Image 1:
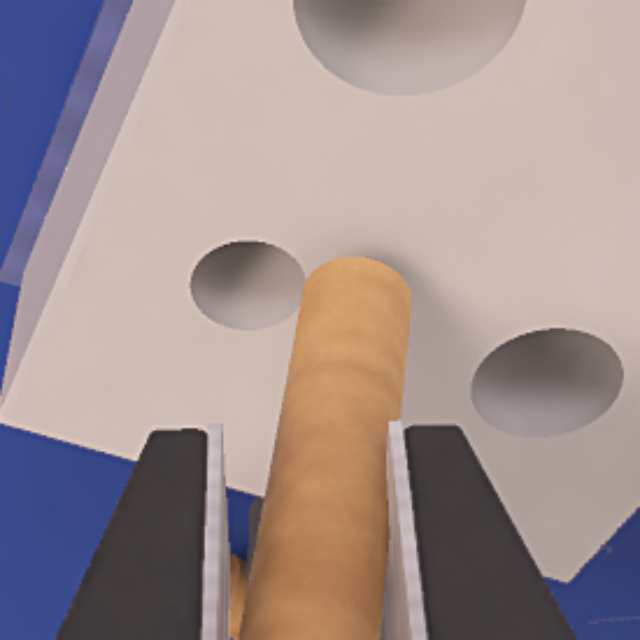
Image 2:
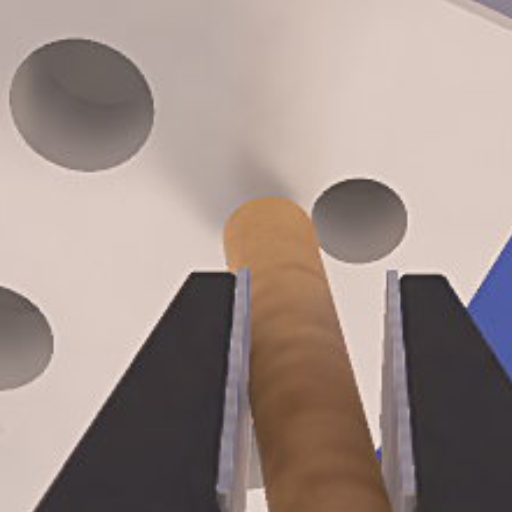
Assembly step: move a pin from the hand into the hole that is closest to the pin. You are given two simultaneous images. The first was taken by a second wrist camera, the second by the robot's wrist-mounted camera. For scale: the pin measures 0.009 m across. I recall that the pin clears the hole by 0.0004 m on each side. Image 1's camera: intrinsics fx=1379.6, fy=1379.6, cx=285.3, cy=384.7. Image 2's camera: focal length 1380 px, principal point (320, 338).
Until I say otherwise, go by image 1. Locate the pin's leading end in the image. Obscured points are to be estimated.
(357, 295)

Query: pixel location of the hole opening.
(248, 286)

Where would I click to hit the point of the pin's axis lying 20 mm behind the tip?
(332, 473)

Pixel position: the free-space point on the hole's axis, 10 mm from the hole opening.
(248, 369)

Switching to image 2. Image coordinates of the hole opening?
(358, 221)

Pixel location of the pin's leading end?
(267, 234)

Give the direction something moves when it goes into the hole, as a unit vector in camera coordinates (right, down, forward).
[0.00, -0.56, 0.83]

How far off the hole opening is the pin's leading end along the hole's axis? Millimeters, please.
2 mm

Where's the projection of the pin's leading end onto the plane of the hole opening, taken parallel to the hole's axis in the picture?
(268, 225)

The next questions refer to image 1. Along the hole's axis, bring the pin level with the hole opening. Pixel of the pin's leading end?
(356, 280)

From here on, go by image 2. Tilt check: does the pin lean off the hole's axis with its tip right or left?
left

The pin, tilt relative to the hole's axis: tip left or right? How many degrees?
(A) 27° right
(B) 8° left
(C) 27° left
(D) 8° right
B

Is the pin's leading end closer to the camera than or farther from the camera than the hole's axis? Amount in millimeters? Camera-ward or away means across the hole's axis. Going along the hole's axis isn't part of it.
0 mm

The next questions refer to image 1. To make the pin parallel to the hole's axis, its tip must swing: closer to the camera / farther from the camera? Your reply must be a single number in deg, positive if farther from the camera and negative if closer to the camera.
-1
